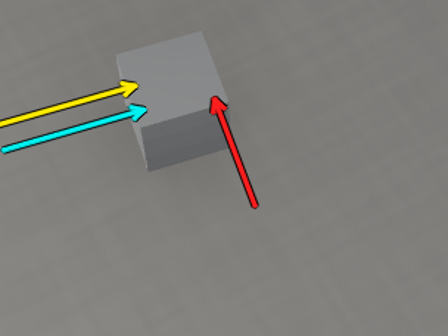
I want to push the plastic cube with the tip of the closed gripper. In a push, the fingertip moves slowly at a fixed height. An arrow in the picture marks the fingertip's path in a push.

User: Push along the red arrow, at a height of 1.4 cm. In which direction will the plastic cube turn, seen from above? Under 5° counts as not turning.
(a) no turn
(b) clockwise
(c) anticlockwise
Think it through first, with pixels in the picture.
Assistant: The push goes from (255, 205) to (214, 99).
In the picture, it goes mostly up.
The center of mass is at (174, 102). Projected to the push's height, it's at (173, 96).
The push's line passes right of the center of mass.
Pushing up, right of the center of mass, turns it counterclockwise.
Answer: c
